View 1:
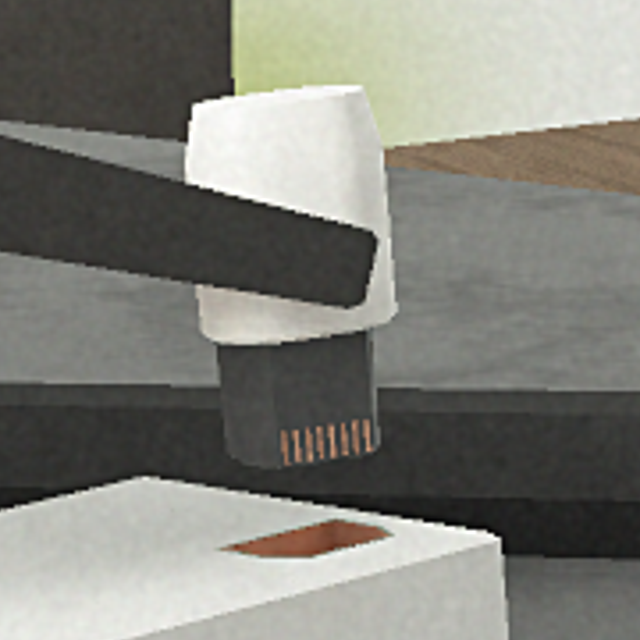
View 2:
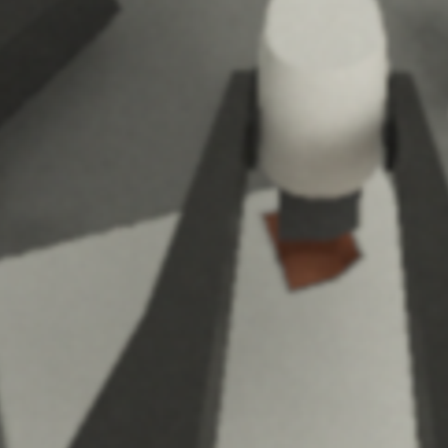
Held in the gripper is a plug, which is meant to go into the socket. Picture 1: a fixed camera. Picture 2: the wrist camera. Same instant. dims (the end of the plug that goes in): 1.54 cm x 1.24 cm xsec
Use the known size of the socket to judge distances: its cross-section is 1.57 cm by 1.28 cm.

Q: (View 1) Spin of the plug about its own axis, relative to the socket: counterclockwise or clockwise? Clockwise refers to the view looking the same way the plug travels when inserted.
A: clockwise
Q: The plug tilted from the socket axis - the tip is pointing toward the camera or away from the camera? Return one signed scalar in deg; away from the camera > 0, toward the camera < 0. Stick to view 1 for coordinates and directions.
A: 0
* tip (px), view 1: x=310, y=453
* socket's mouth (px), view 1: x=313, y=540
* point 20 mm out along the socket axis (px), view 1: x=296, y=360
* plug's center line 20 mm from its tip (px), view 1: x=293, y=270
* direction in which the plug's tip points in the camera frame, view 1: [0.12, 0.96, 0.26]
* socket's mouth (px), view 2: x=313, y=240
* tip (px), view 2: x=319, y=201
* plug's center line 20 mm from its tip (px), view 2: x=321, y=116
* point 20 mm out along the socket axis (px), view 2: x=314, y=161
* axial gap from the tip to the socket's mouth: 9.9 mm
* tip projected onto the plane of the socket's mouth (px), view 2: x=319, y=239
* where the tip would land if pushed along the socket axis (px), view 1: x=318, y=541
